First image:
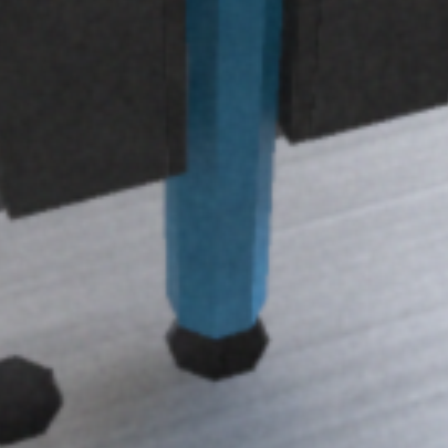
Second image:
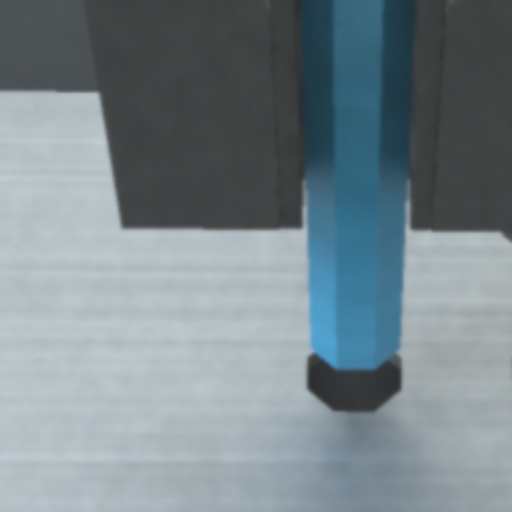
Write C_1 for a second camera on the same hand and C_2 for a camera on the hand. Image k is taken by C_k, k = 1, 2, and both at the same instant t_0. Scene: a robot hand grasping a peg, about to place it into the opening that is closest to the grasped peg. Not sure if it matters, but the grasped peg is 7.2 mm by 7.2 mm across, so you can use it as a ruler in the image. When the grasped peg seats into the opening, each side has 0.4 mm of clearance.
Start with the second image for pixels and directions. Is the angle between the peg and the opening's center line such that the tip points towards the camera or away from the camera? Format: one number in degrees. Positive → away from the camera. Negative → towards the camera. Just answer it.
0
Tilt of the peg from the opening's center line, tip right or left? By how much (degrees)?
0°
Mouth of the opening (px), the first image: [217, 338]
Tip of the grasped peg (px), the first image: [216, 300]
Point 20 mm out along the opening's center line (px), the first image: [219, 171]
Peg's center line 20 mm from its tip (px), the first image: [219, 122]
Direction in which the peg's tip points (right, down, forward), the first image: [-0.04, 0.63, 0.77]
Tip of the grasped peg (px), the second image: [355, 336]
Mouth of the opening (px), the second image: [354, 373]
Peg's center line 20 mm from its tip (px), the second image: [356, 159]
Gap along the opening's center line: 5.0 mm
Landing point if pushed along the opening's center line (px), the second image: [355, 373]
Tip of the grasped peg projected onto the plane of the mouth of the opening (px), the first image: [216, 338]
